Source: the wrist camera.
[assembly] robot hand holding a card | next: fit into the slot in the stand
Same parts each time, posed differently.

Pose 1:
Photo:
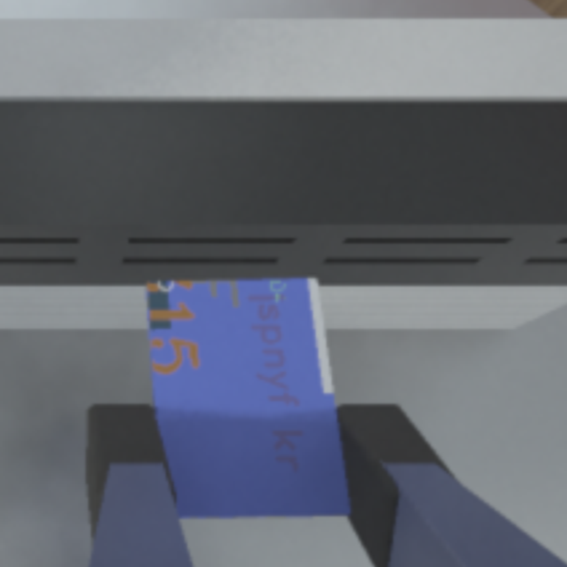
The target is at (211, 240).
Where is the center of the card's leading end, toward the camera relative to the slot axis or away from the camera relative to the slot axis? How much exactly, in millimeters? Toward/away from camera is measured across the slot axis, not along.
1.2 mm toward

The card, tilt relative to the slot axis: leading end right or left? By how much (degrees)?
1 degree left

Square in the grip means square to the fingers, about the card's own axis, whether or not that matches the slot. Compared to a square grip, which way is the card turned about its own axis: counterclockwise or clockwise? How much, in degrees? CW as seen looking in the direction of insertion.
0 degrees

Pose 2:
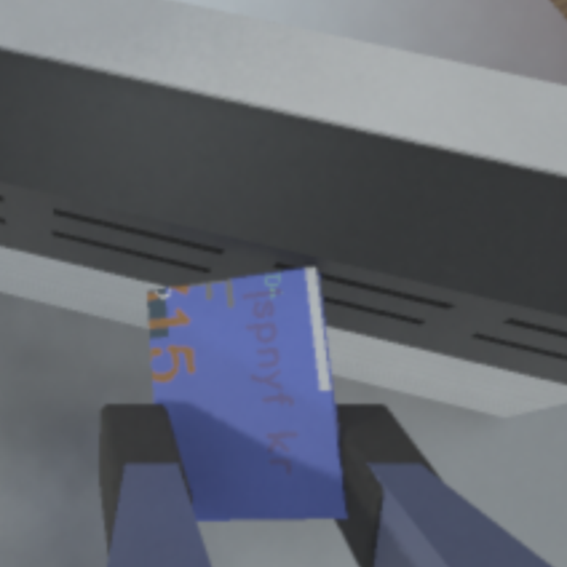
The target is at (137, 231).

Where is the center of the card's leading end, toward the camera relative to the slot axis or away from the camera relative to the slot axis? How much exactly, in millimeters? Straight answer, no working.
3.6 mm away

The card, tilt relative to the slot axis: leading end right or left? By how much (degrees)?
16 degrees left

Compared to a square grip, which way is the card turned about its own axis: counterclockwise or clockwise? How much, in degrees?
29 degrees counterclockwise

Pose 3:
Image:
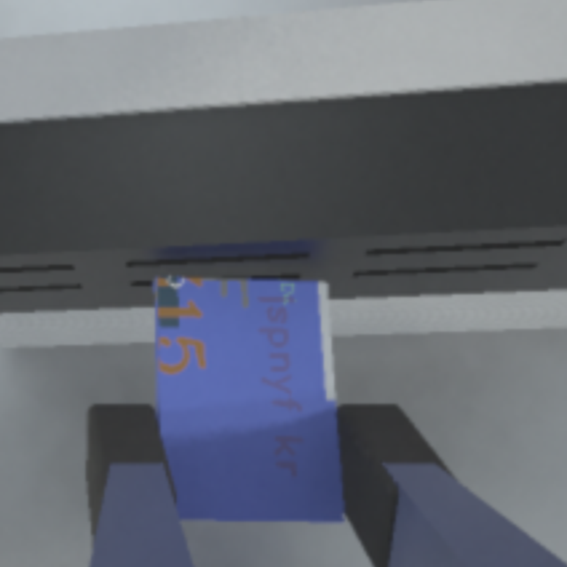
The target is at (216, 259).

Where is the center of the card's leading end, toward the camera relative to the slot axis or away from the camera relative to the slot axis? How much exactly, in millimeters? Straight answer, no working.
5.3 mm away

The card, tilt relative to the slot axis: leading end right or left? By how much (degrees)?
2 degrees right

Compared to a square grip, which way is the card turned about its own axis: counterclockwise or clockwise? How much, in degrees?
5 degrees clockwise

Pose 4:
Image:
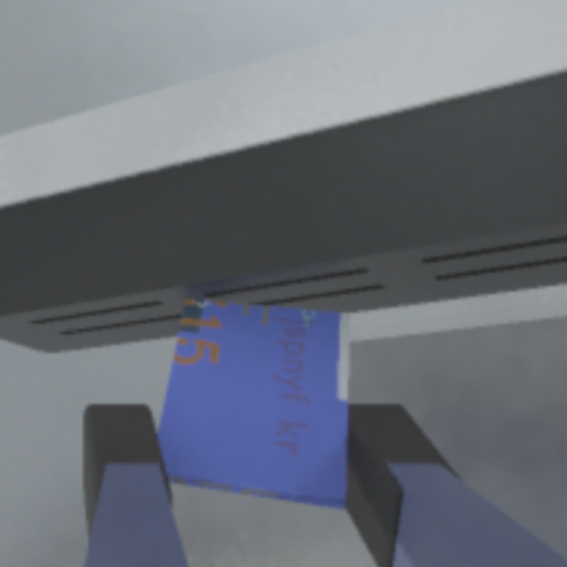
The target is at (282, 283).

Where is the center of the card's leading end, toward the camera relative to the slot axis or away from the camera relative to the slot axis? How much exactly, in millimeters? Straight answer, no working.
4.8 mm away

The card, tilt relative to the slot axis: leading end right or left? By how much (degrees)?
8 degrees right

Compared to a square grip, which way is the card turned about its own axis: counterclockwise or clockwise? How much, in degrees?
8 degrees counterclockwise

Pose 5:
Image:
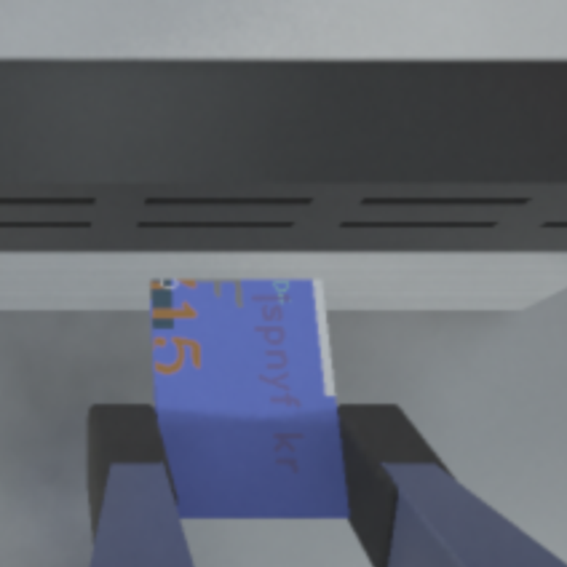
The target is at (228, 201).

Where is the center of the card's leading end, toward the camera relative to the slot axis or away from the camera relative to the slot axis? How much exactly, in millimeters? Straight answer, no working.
0.0 mm

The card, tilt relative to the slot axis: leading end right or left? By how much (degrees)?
0 degrees

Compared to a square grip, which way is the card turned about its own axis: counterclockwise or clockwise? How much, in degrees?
0 degrees

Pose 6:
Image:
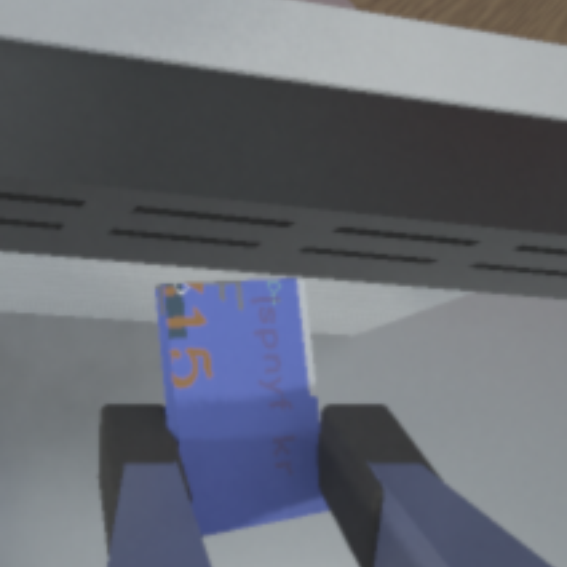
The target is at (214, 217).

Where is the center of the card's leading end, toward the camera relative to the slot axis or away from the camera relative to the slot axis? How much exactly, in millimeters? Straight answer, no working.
0.9 mm toward

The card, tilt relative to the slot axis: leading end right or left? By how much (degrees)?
2 degrees left

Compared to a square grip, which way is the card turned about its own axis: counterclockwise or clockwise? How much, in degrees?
27 degrees clockwise

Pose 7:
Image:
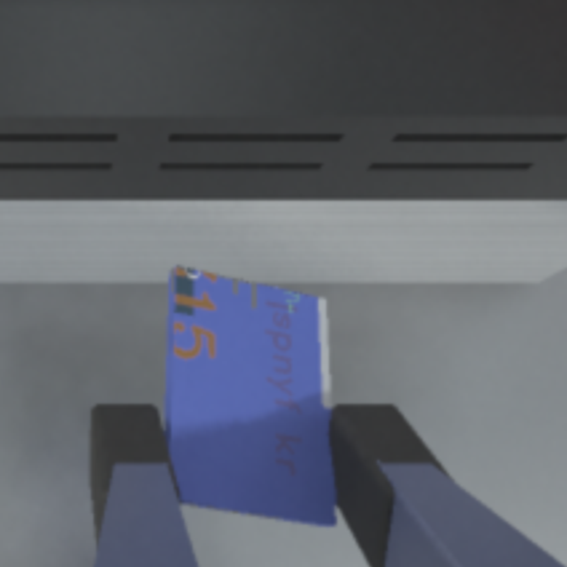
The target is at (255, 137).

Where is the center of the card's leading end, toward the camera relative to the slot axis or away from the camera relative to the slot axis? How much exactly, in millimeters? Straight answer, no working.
9.6 mm away

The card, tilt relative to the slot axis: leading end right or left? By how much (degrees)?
4 degrees right

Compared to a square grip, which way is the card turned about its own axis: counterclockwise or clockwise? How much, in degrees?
18 degrees clockwise
